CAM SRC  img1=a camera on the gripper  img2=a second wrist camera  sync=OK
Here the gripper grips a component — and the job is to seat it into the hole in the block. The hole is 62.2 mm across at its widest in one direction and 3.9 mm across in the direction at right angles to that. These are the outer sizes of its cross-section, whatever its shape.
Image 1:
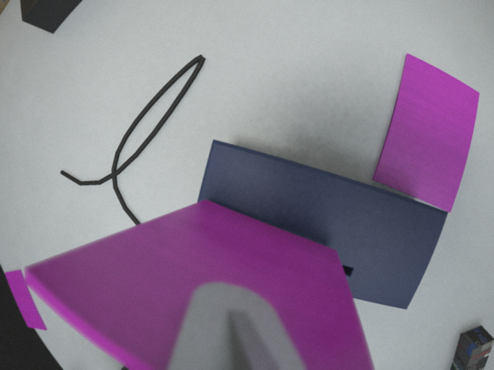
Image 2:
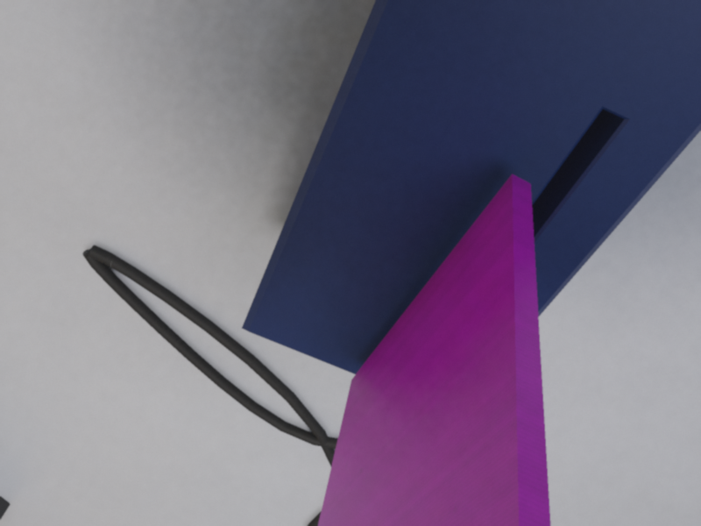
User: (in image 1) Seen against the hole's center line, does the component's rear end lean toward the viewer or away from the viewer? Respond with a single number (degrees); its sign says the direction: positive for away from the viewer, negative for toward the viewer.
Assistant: 0
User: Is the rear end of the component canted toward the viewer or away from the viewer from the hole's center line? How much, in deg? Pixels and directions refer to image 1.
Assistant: 0 degrees
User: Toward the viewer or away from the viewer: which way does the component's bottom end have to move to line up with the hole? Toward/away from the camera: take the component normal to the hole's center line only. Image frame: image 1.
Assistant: away
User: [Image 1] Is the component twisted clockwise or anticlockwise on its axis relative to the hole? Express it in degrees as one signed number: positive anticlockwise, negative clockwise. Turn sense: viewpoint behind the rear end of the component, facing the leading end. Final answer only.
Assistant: -4
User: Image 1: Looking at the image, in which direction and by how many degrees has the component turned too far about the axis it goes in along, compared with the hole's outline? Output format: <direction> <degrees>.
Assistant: clockwise 4
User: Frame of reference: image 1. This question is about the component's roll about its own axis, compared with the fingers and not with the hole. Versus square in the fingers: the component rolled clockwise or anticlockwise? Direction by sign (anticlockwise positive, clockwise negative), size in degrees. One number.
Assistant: 1
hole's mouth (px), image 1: [289, 254]
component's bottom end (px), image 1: [268, 228]
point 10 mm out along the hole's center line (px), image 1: [288, 262]
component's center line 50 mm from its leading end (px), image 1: [242, 277]
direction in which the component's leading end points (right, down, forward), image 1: [0.21, -0.08, 0.97]
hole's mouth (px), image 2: [510, 252]
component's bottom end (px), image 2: [427, 296]
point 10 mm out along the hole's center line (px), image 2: [511, 287]
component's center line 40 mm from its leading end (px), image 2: [402, 483]
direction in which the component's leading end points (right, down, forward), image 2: [0.18, -0.63, 0.75]
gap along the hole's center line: 6 mm
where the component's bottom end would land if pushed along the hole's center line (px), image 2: [429, 276]
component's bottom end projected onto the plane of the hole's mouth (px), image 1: [270, 225]
